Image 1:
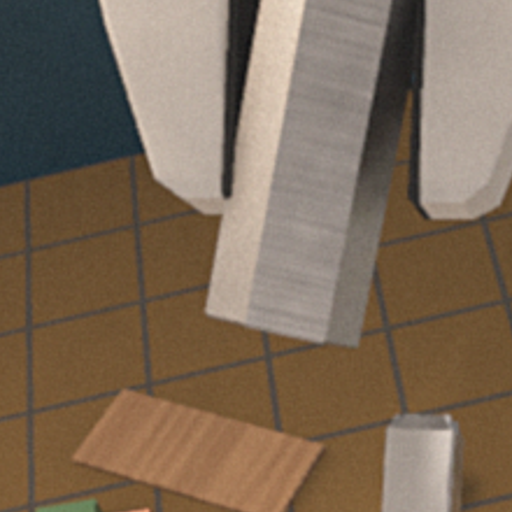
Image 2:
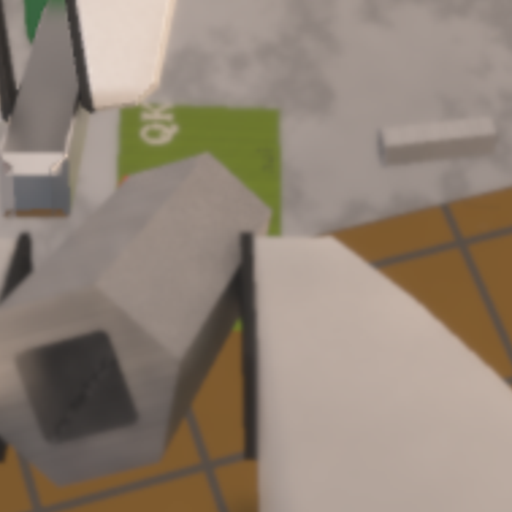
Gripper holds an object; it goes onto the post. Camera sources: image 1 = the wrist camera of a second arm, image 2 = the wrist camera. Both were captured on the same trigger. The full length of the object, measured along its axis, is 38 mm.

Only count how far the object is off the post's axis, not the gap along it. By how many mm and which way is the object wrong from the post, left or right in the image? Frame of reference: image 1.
14 mm left
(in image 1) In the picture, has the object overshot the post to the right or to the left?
It has overshot to the left.
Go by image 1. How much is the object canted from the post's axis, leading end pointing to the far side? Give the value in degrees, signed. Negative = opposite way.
11
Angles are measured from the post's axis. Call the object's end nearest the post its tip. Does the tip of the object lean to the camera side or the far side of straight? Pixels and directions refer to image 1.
It leans to the far side, by 11°.
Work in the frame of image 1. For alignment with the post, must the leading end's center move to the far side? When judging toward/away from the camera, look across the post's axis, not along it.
no
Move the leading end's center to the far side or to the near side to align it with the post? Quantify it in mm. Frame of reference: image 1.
near side, 4 mm
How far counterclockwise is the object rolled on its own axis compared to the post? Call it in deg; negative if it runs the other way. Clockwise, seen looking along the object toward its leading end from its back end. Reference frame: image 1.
19
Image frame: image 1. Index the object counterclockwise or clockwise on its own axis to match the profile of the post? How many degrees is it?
clockwise, 19°
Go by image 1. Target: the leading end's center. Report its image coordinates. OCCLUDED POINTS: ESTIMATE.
(281, 333)
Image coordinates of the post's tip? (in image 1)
(426, 417)
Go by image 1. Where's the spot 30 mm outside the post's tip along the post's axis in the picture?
(444, 91)
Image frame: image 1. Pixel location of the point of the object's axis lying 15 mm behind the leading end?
(312, 171)
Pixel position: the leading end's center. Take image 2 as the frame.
(193, 232)
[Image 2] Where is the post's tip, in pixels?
(32, 192)
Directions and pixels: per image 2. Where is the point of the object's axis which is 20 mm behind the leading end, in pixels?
(139, 303)
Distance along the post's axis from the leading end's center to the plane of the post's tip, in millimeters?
7 mm
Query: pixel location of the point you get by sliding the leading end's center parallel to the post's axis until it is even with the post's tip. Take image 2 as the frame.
(194, 197)
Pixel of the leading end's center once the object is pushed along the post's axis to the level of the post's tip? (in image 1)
(277, 412)
